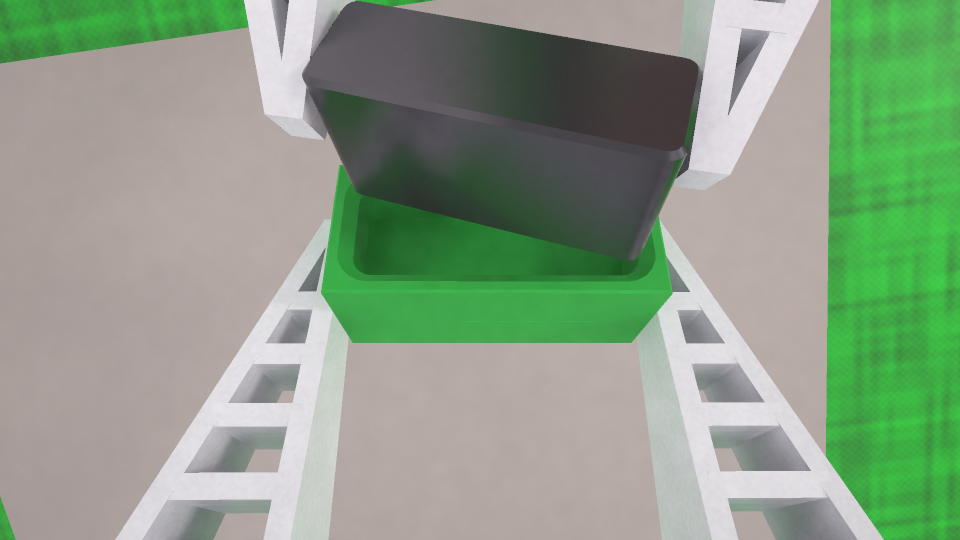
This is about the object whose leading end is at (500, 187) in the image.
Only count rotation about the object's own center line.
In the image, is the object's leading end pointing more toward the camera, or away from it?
Away
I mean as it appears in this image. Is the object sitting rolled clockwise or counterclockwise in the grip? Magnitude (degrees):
9 deg clockwise
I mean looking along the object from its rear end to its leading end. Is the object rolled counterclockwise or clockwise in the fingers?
Clockwise
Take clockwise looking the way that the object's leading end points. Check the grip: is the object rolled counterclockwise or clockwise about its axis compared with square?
Clockwise
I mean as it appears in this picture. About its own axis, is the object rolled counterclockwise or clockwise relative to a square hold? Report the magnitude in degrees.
9 deg clockwise
